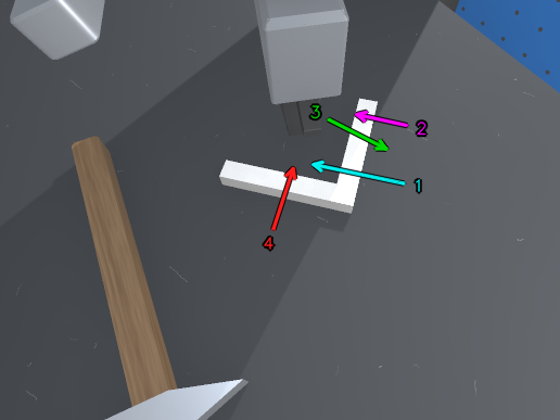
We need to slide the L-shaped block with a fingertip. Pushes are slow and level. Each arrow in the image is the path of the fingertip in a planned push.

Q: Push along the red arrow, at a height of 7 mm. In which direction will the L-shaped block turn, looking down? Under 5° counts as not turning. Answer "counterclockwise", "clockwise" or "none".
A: clockwise
